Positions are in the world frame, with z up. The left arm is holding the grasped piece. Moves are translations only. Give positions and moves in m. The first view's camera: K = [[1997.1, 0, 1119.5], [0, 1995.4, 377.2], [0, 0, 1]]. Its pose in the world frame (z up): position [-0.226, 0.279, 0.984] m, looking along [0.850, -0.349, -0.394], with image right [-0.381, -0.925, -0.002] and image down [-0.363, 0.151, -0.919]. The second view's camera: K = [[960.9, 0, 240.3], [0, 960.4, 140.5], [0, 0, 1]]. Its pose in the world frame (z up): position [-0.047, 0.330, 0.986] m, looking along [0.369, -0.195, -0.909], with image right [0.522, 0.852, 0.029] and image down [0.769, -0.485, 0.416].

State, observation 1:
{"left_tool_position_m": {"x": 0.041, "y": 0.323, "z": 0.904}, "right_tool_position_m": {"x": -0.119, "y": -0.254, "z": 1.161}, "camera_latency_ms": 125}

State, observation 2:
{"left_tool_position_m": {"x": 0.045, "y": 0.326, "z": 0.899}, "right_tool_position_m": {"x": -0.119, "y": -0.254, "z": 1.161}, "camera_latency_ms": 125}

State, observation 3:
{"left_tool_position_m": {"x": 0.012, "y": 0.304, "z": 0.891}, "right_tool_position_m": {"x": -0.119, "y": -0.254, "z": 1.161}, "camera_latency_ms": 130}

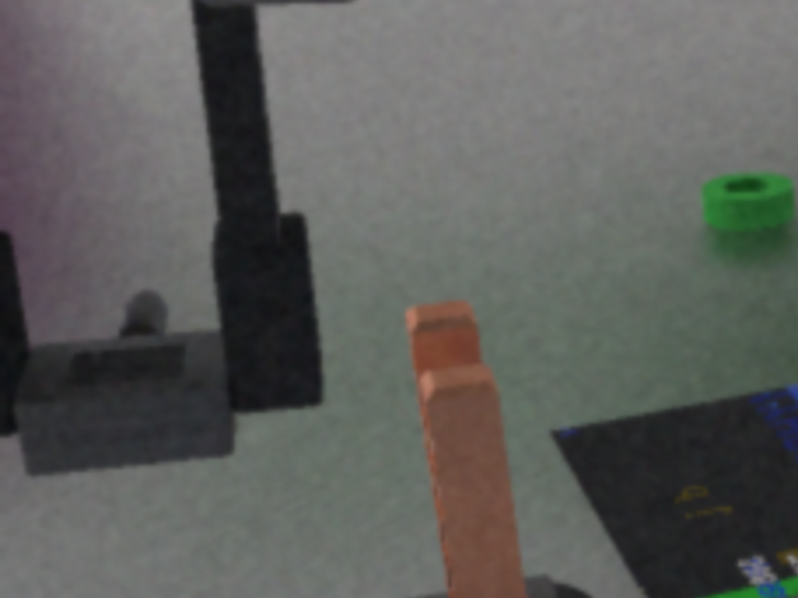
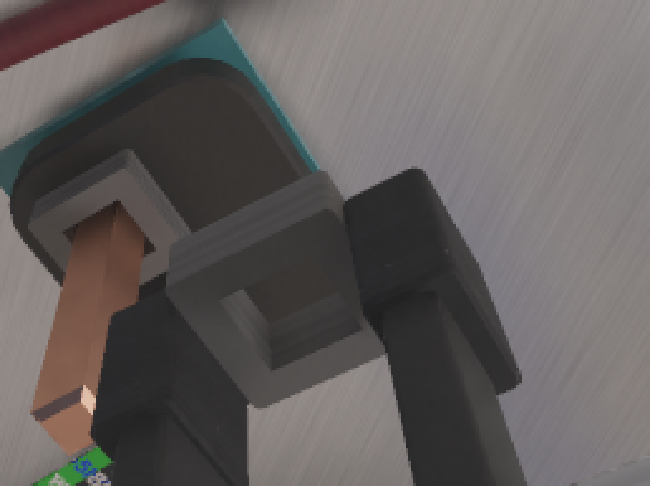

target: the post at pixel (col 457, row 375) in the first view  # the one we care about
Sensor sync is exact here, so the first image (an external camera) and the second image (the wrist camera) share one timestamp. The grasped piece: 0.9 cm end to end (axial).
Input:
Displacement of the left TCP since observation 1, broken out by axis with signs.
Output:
{"x": -0.029, "y": -0.019, "z": -0.013}
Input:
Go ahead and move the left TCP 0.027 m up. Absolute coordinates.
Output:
{"x": 0.012, "y": 0.304, "z": 0.918}
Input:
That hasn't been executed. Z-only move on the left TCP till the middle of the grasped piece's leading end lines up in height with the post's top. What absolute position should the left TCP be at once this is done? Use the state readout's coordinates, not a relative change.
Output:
{"x": 0.012, "y": 0.304, "z": 0.890}
